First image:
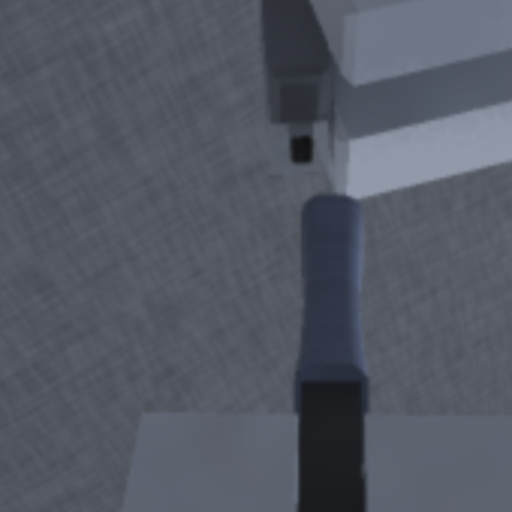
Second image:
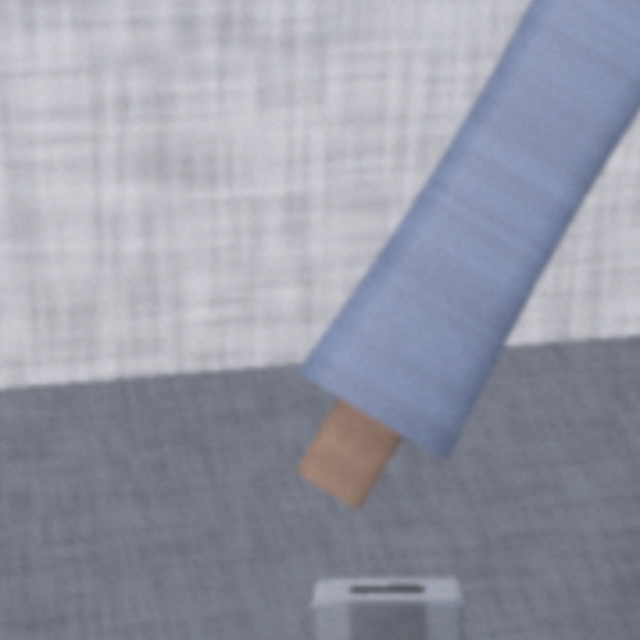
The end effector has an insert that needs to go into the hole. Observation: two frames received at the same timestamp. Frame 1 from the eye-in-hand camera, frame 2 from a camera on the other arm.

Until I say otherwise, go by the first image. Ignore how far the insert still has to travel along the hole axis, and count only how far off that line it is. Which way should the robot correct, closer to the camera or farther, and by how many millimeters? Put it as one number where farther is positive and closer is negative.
-4.4 mm

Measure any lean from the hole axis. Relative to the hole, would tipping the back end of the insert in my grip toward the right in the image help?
Yes

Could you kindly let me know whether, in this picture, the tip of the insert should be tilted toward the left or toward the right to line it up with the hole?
The tip should be tilted toward the left.

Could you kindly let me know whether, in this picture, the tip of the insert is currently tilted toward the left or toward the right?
The tip is tilted toward the right.

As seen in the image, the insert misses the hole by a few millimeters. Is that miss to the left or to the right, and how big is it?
To the right, 2.8 mm

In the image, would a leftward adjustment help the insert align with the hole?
Yes

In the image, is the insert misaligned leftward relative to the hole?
No

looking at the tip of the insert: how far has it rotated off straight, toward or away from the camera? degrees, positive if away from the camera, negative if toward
+32°

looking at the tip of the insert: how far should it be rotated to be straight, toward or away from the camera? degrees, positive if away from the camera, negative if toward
-32°
